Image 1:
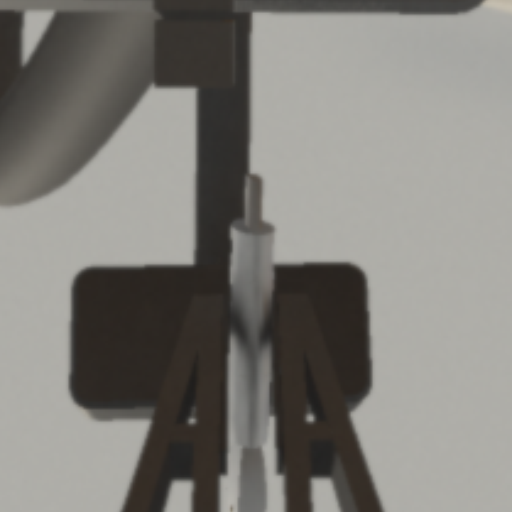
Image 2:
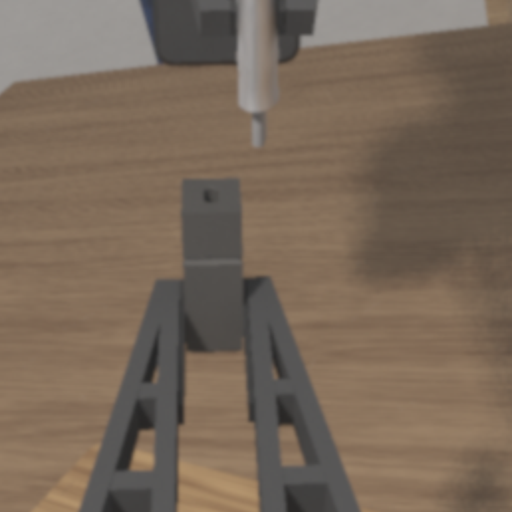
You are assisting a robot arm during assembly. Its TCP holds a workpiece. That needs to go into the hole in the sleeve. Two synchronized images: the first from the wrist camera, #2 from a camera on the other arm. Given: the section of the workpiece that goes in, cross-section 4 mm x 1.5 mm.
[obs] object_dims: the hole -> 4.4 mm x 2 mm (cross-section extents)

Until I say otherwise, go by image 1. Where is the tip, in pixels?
[254, 176]
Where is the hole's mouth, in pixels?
[196, 84]
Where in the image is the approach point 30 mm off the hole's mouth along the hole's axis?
[197, 348]
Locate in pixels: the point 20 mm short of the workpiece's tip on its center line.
[250, 339]
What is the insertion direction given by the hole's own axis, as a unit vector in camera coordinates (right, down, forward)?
[0.01, -0.99, -0.16]
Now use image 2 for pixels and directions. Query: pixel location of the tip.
[259, 140]
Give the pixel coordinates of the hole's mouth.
[211, 195]
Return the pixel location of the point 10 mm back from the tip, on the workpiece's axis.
[258, 68]
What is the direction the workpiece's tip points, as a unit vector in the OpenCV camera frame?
[0.03, 0.87, 0.49]
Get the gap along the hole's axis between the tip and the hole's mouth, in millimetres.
11.3 mm
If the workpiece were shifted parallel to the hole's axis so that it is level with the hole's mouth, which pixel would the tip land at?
[259, 218]
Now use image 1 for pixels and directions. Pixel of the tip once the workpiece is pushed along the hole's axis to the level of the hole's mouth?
[254, 80]
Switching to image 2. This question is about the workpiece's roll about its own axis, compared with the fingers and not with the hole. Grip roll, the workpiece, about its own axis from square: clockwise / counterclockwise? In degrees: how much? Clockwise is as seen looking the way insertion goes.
Unclear from this view: probably between 29.0° clockwise and 2.0° counterclockwise. I'd look again from closer, or from another side.
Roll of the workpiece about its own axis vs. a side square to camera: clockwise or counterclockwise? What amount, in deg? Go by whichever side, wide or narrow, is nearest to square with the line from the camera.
Can't tell exactly from this view: probably between 21.0° clockwise and 10.0° counterclockwise. I'd look again from closer, or from another side.
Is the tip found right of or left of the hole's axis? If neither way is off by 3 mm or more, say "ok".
right
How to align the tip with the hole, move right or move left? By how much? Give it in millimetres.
left, 6.6 mm
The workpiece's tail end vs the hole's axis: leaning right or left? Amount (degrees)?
left, 1.1°
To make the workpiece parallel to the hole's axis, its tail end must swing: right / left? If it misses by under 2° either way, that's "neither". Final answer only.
neither
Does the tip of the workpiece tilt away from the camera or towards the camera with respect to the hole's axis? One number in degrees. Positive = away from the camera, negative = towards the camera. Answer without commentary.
2.7
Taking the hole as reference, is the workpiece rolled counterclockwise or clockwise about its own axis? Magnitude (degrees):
Hard to tell from this view: somewhere between 26.0° clockwise and 4.0° counterclockwise. I'd look again from closer, or from another side.
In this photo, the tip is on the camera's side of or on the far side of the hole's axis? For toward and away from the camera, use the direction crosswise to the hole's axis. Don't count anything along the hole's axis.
camera's side
